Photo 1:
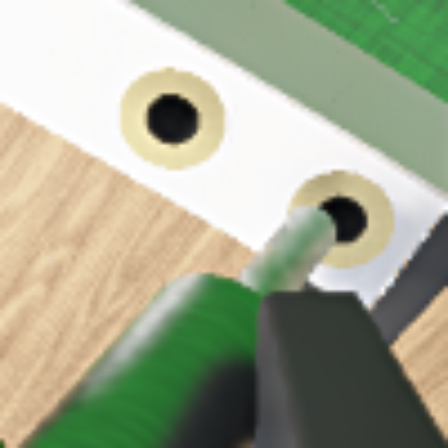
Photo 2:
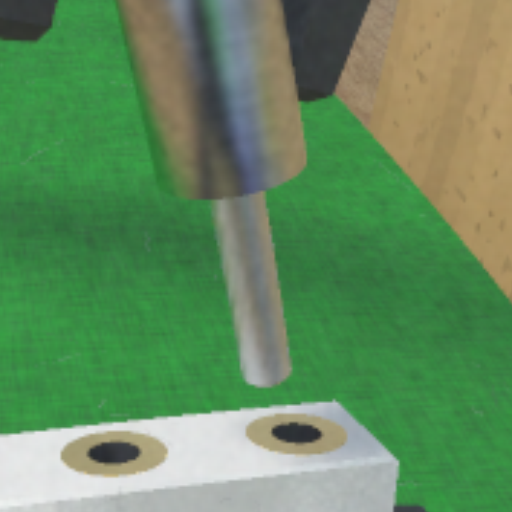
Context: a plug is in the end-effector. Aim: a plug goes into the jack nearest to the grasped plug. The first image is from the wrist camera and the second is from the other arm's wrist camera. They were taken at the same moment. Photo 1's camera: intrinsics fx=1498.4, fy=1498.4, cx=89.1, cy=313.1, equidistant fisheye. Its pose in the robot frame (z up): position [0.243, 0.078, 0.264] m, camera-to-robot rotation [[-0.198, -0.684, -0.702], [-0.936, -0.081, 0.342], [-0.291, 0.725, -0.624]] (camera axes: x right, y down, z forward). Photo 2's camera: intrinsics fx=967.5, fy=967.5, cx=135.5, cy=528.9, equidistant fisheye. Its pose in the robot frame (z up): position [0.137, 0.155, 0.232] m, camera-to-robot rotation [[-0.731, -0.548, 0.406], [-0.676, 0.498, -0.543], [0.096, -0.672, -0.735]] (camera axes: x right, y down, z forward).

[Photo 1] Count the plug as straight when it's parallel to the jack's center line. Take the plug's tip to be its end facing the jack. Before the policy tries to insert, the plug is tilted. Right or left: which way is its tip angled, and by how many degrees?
Right, 16 degrees
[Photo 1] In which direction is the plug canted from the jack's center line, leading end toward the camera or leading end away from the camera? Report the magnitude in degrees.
3 degrees toward
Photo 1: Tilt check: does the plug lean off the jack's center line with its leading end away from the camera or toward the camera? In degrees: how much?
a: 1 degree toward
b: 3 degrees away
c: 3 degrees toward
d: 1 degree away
c
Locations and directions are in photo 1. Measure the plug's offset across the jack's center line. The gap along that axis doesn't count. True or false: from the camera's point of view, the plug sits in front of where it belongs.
True
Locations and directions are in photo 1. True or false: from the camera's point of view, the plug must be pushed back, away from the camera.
True
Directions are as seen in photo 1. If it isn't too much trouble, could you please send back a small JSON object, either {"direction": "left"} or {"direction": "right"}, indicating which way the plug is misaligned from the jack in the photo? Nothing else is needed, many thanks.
{"direction": "left"}
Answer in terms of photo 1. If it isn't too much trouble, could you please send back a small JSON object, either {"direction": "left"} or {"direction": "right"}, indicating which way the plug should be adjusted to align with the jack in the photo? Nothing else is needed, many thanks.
{"direction": "right"}
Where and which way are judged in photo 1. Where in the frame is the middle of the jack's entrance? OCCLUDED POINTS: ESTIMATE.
[340, 220]
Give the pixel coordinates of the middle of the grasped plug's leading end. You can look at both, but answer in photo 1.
[313, 226]
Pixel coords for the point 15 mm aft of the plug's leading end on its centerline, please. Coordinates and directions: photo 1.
[236, 324]
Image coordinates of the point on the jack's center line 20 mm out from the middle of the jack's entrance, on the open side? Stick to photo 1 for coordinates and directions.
[326, 353]
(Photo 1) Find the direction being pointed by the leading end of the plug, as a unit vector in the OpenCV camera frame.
[0.46, -0.48, 0.75]
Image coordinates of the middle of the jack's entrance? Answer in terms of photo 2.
[296, 433]
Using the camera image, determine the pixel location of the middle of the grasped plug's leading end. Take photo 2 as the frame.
[267, 377]
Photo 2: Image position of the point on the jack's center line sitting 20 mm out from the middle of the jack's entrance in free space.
[306, 190]
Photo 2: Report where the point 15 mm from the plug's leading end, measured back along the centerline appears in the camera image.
[238, 206]
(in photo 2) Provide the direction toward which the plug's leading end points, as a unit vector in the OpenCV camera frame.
[0.21, 0.73, 0.65]
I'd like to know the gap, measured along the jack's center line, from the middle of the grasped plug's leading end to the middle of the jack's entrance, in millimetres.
4.9
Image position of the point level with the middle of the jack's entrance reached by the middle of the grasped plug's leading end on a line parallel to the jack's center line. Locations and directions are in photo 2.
[265, 433]
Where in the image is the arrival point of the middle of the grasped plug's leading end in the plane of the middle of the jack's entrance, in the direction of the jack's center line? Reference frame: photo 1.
[317, 198]
